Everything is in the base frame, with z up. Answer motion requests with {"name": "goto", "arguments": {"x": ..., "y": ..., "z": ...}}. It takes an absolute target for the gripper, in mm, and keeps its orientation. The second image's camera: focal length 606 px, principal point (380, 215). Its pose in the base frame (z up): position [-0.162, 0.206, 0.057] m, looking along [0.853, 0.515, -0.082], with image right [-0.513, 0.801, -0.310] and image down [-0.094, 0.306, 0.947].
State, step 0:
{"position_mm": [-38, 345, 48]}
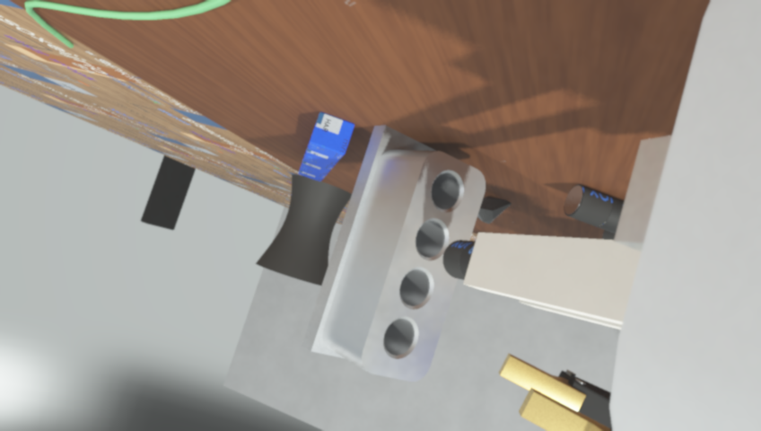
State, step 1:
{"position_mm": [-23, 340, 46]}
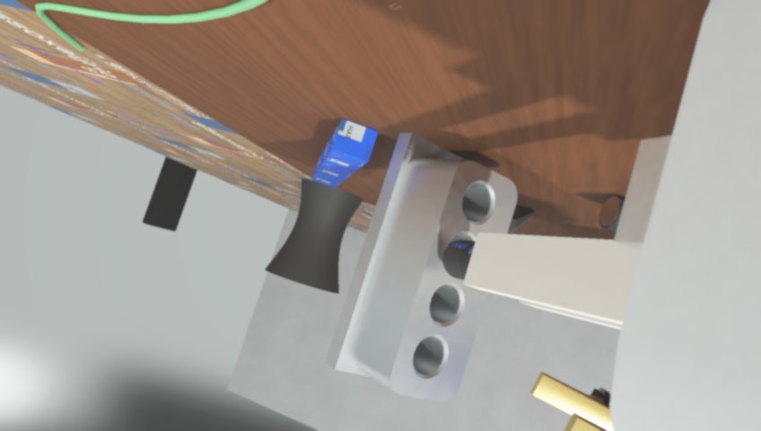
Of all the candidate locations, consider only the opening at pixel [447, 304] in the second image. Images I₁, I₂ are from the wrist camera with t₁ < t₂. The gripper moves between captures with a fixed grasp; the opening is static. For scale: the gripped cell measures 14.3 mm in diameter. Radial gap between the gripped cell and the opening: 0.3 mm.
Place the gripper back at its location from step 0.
{"name": "goto", "arguments": {"x": -38, "y": 345, "z": 48}}
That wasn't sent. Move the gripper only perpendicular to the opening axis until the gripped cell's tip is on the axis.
{"name": "goto", "arguments": {"x": -23, "y": 347, "z": 63}}
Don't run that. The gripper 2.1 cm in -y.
{"name": "goto", "arguments": {"x": -23, "y": 319, "z": 46}}
